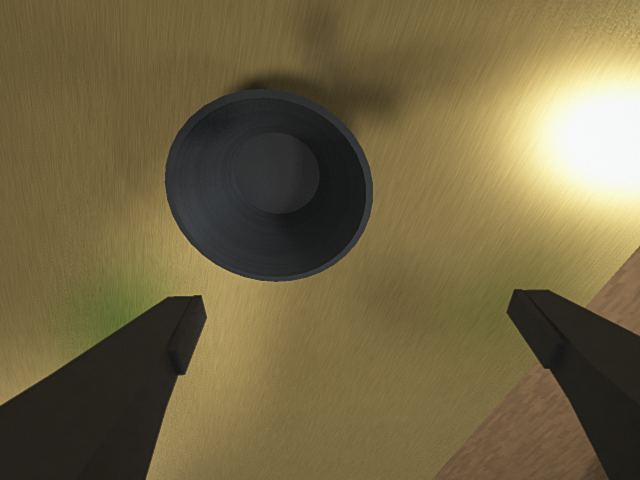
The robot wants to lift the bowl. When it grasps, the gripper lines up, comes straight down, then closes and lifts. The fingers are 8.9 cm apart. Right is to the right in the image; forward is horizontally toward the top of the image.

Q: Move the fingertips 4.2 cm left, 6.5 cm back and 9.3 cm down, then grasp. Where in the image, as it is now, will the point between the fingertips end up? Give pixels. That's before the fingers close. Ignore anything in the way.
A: [269, 282]

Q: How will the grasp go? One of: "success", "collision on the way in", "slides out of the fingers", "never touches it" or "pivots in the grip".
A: never touches it
